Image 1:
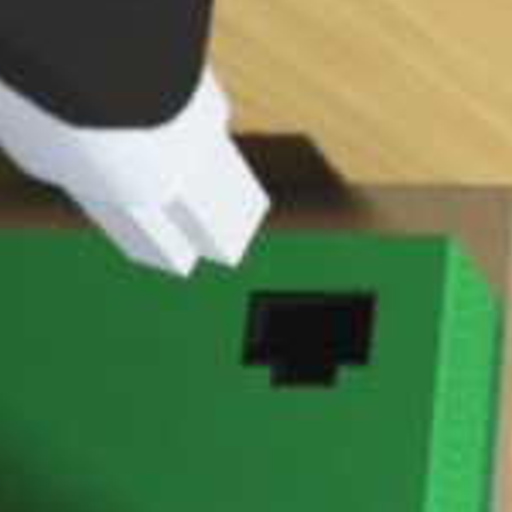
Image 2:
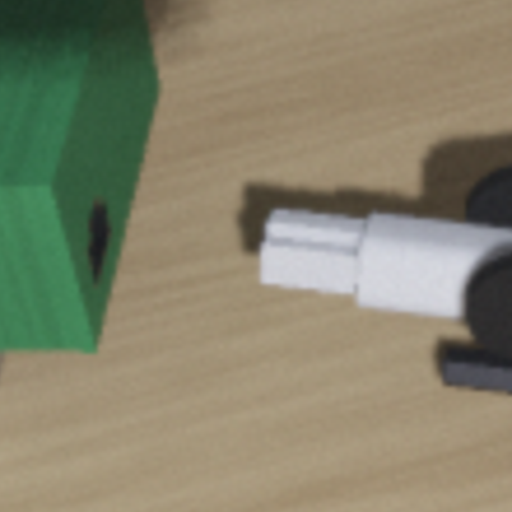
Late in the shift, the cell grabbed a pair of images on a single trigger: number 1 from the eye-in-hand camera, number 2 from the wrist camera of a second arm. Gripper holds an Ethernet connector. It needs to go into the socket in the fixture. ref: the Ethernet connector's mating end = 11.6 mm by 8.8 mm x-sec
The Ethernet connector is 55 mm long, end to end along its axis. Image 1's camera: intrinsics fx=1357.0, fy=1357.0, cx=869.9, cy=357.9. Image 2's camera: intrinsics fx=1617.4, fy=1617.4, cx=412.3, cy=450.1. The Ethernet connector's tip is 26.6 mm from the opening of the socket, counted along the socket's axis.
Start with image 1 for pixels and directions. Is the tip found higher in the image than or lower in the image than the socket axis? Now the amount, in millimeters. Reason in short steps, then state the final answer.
Tip at x=189, y=214, socket at x=309, y=328
Gap along the axis ≈ 26.6 mm
Pushed straight in, it lands at x=302, y=312
Its miss has a component of 16.0 px up in the image
Scale that way ≈ 9.03 px/mm
Offset = 16.0 / 9.03 = 1.8 mm
=> 1.8 mm higher

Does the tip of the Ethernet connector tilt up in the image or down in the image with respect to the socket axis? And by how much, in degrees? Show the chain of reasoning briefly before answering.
Tip at x=189, y=214
10 mm back along its center line: x=146, y=159
If it were straight, that would be at x=133, y=166
The difference has a component of 7.2 px up in the image
At about 11.56 px/mm, that's 7.2 / 11.56 = 0.6 mm
Its back end leans asin(0.6 / 10) = 3° that way, so its tip points down in the image
=> 3° down

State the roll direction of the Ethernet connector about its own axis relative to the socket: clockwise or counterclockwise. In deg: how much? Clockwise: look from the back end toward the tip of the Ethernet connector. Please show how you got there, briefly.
Across its tip, its midline runs from x=165, y=257 to x=212, y=172
Matched to the socket, that would run from x=181, y=260 to x=197, y=169
So it's rolled about 17° clockwise
=> 17° clockwise

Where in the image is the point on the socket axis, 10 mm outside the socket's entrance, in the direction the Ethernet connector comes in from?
x=272, y=297

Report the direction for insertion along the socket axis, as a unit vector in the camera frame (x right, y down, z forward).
[-0.03, 0.29, 0.96]

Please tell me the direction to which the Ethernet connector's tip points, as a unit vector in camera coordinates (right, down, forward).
[-0.12, 0.35, 0.93]

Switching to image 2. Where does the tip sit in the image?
x=269, y=247

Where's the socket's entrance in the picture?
x=99, y=241

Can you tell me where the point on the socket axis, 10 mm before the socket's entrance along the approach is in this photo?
x=162, y=241

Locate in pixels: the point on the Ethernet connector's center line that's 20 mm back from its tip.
x=394, y=262

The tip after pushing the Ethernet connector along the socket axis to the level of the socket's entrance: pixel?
x=102, y=245

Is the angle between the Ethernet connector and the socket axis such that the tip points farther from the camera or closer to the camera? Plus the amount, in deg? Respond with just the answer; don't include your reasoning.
1° farther

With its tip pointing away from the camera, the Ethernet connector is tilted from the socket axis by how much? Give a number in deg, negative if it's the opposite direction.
1
